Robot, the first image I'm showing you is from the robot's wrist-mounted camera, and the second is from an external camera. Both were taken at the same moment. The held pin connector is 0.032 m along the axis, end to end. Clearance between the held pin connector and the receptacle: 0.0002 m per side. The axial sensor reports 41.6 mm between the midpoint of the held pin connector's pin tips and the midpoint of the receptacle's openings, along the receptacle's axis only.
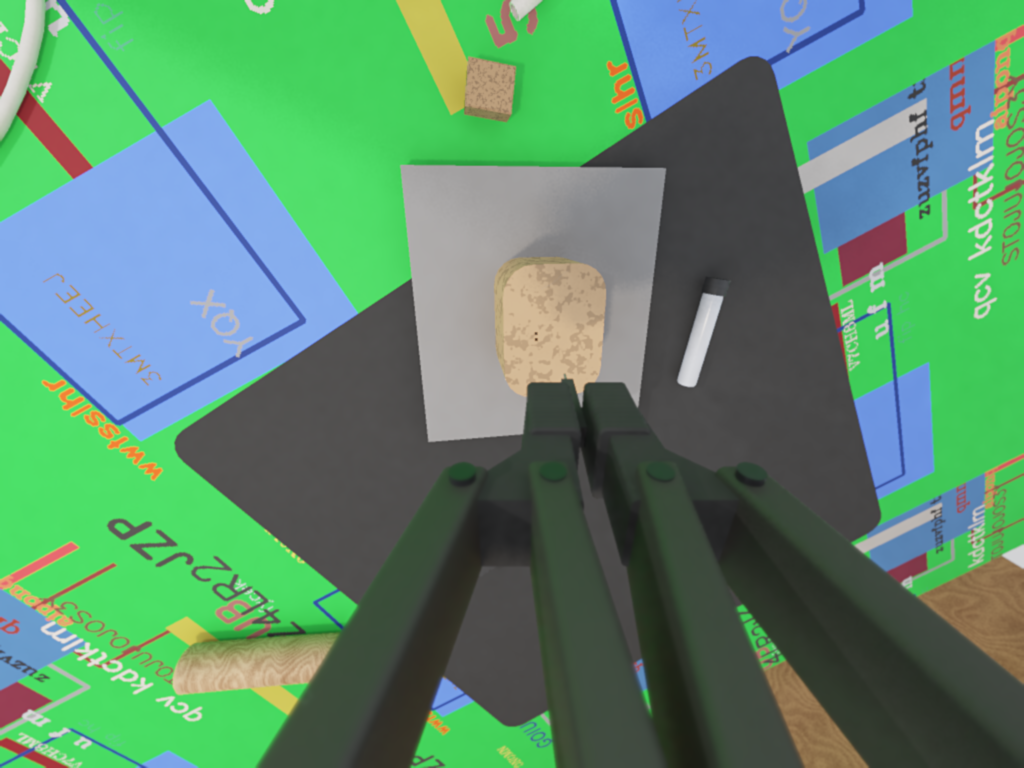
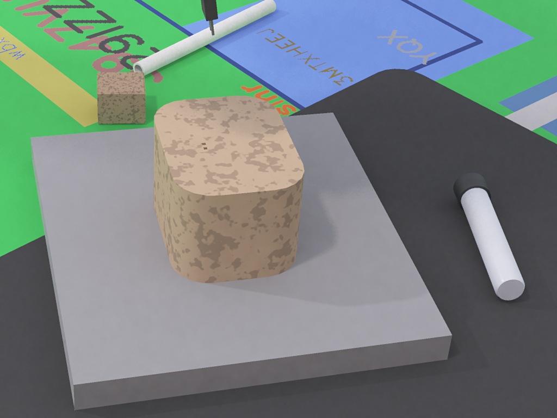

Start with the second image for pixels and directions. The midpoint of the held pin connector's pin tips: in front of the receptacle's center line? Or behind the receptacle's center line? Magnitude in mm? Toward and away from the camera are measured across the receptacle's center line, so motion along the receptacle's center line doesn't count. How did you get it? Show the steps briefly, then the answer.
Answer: The second image: tip at x=212, y=32, receptacle at x=204, y=145
The first image: tip at x=564, y=378, receptacle at x=536, y=336
Let g be the gap along the axis, d the offset away from the second image's camera, and s the offset to the right in the second image
s ≈ 0.9 mm
In the second image it looks 33.4 mm out along the axis: 0.83 g + 0.56 d = 33.4
In the first image it looks 15.5 mm out along the axis: 0.33 g - 0.61 d + 0.72 s = 15.5
Solving: g = 41.5 mm, d = -1.9 mm
Answer: 1.9 mm in front
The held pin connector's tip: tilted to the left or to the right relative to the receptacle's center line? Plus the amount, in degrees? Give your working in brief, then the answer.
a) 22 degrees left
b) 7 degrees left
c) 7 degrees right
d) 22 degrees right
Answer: Tip at x=212, y=32
10 mm back along its center line: x=208, y=3
If it were straight, that would be at x=213, y=1
The difference has a component of 4.4 px to the left
At about 3.47 px/mm, that's 4.4 / 3.47 = 1.3 mm
Its rear end leans asin(1.3 / 10) = 7° that way, so its tip points to the right
Answer: c
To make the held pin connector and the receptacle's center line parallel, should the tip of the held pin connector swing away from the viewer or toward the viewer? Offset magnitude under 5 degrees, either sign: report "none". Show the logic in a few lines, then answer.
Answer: If it were straight, the held pin connector would be seen about 62° from end-on
It's seen about 54° from end-on
Its rear end leans 62 - 54 = 8° toward the viewer, so its tip points away from the viewer
Answer: toward
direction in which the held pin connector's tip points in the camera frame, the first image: [0.00, -0.46, 0.89]
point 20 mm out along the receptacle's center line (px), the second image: x=206, y=91
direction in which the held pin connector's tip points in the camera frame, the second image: [0.06, 0.72, 0.70]
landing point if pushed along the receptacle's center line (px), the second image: x=207, y=149
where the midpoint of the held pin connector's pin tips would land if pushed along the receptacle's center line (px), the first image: x=537, y=341
